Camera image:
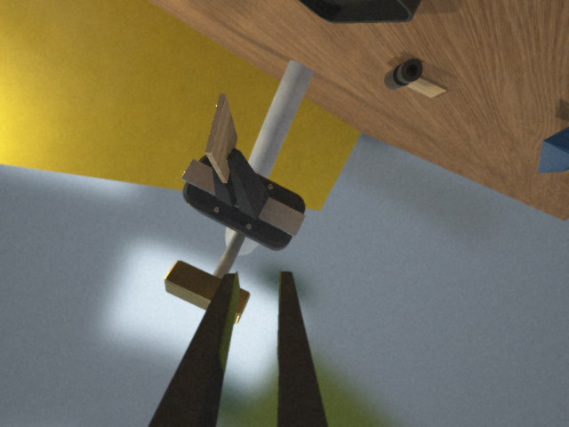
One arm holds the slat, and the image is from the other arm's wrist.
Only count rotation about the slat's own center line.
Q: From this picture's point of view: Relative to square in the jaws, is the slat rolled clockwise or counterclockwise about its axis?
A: counterclockwise
